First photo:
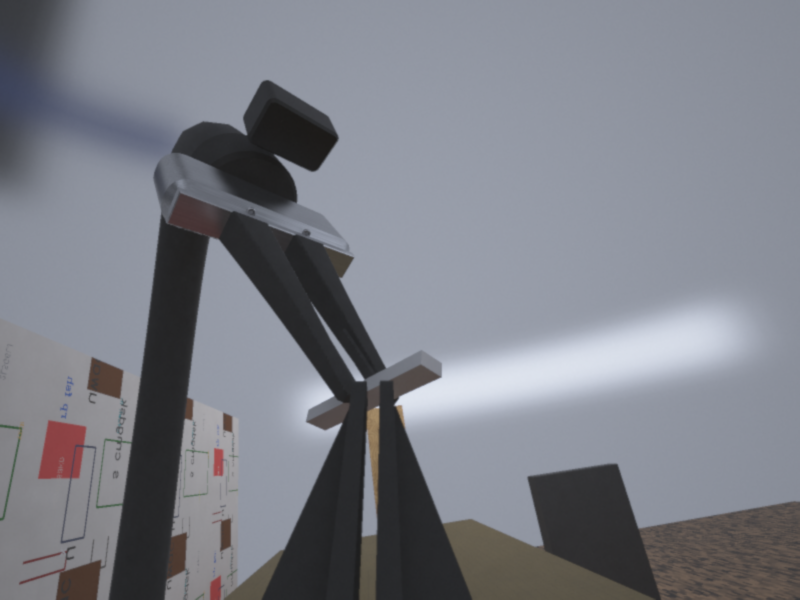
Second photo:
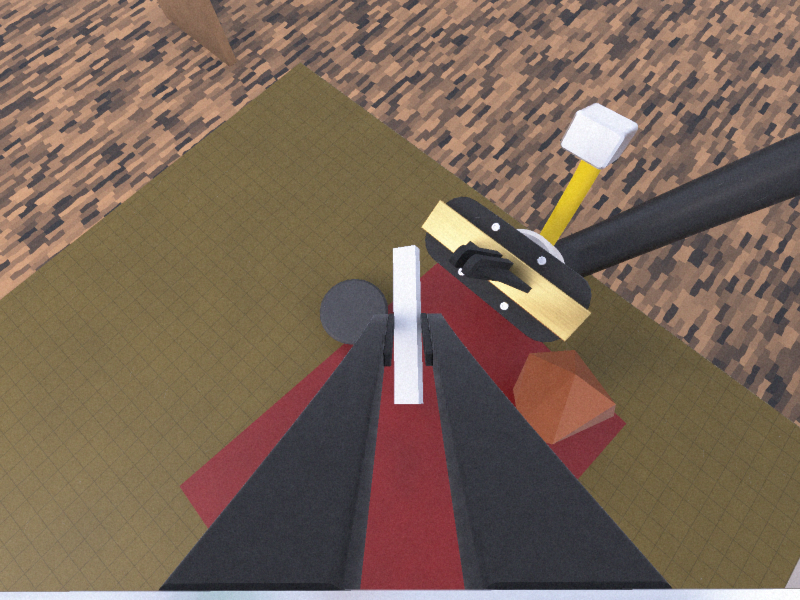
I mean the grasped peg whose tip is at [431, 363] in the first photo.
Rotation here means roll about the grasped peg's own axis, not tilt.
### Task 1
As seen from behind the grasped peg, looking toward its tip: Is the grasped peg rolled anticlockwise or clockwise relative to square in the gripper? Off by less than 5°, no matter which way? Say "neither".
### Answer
Anticlockwise
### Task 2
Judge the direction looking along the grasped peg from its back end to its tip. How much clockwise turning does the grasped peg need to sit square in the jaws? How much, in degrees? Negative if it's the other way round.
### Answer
21
